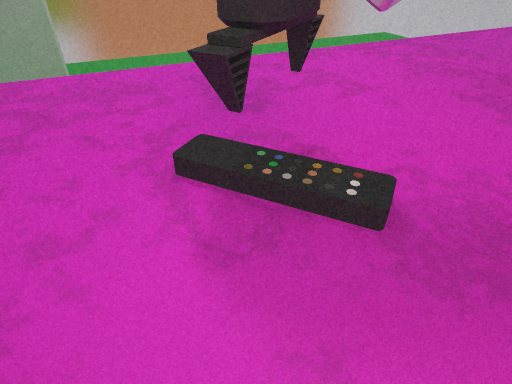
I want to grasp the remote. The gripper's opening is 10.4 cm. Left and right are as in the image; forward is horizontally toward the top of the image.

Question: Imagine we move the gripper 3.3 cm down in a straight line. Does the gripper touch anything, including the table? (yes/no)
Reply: no
